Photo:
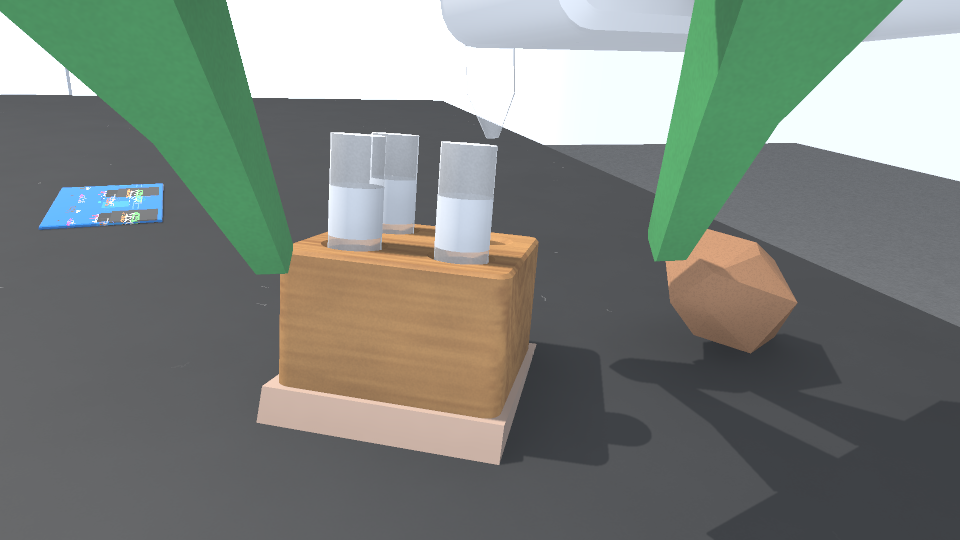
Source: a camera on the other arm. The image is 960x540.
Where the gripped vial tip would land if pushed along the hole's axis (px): x=484, y=238
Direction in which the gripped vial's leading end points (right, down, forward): [0.03, 0.97, 0.24]
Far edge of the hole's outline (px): x=483, y=235
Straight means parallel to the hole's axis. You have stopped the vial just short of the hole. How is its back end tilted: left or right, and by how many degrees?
Left, 6°
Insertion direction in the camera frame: [-0.08, 0.97, 0.22]
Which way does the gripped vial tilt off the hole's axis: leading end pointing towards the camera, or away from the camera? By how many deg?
1° away
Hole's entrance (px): x=483, y=239
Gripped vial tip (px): x=492, y=138
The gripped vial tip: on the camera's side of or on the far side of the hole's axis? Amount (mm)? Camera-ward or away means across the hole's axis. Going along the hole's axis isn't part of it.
Can't tell exactly from this view: somewhere between 3 mm to the camera's side and 7 mm to the far side. I'd look again from closer, or from another side.
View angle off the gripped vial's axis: 87°
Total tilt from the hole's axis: 6°
